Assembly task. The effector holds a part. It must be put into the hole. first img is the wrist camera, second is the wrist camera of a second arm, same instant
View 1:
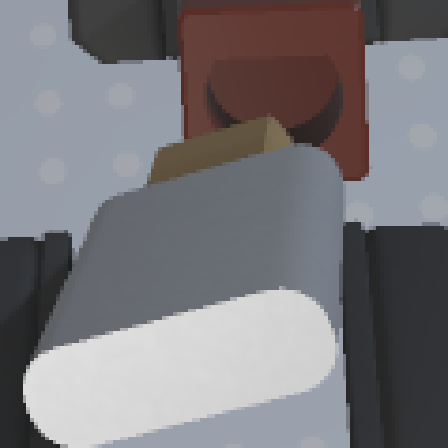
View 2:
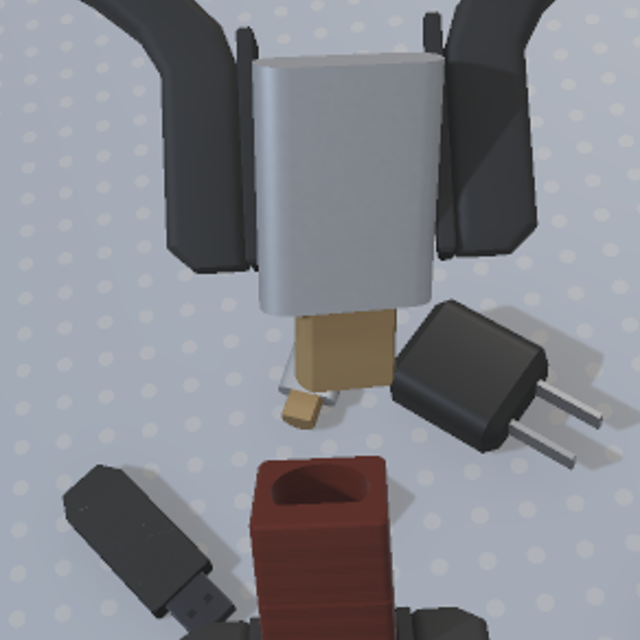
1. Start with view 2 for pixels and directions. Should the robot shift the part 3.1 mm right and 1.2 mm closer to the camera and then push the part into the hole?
No. That move goes the wrong way. Tilt the part's back end 4.7 degrees left and 2.0 degrees closer to the camera, pivoting on its tip. Twist it 16.1 degrees clockwise, as seen from its back end. Shift the part 3.1 mm left and 1.2 mm closer to the camera. Then slide it straight in.
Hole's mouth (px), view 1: (273, 96)
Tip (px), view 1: (228, 167)
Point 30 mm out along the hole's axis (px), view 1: (280, 253)
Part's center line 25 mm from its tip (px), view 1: (185, 338)
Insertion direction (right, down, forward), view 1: [0.09, -0.15, 0.99]
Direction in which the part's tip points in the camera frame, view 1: [0.16, -0.19, 0.97]
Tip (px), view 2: (344, 378)
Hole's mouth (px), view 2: (319, 488)
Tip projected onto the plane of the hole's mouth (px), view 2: (352, 479)
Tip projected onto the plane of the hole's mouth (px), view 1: (229, 118)
